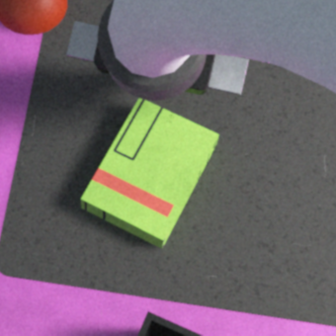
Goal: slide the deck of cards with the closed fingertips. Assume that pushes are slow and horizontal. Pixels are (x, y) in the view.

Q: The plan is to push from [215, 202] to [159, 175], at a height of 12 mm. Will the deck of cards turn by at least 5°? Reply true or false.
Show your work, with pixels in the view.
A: In the view, it goes mostly left.
The center of mass is at [150, 171].
The push's line passes through the center of mass.
Pushing left, through the center of mass, slides it with almost no turn.
Answer: false
